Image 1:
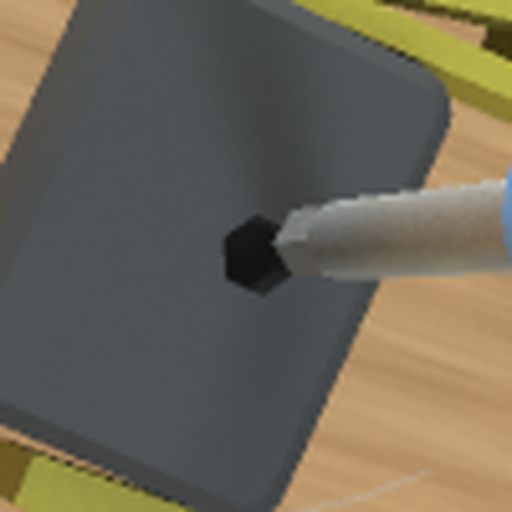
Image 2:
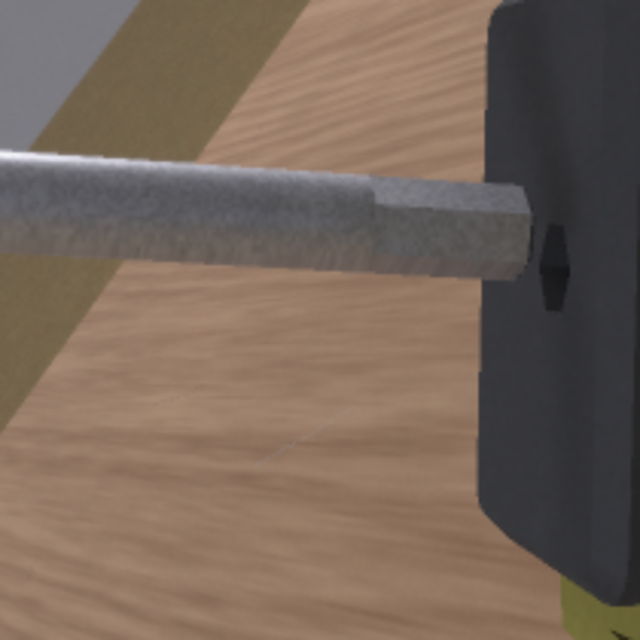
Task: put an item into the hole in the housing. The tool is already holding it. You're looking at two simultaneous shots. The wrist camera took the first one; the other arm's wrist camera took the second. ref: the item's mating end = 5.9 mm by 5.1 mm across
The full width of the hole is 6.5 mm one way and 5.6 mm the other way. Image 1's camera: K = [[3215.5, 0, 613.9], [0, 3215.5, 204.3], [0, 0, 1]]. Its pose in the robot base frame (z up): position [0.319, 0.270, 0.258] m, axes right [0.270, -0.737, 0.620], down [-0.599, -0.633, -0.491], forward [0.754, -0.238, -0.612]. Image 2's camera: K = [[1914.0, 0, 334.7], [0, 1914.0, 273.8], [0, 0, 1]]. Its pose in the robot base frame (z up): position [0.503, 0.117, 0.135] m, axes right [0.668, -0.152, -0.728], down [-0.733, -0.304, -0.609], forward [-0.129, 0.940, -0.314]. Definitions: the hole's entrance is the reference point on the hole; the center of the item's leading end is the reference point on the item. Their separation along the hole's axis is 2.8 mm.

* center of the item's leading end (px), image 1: (309, 243)
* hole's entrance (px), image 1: (259, 255)
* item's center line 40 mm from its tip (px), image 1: (472, 229)
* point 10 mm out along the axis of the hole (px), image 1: (291, 258)
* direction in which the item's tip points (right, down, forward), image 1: [-0.35, 0.03, 0.93]
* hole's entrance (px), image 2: (554, 269)
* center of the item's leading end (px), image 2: (523, 233)
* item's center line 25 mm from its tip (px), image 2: (114, 208)
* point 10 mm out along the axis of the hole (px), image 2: (399, 267)
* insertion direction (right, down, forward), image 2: [0.98, 0.01, 0.19]
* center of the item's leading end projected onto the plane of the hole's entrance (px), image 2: (567, 234)
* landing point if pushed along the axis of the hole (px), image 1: (300, 242)

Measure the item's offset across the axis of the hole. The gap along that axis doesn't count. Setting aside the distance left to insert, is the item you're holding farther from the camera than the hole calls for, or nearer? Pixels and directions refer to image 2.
Nearer

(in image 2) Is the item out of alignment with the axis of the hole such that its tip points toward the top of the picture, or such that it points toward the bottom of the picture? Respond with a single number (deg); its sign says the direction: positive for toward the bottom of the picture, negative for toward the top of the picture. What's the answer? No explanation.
3

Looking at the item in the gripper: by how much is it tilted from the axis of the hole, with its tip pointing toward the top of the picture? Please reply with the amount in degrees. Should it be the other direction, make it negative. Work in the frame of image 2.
-3
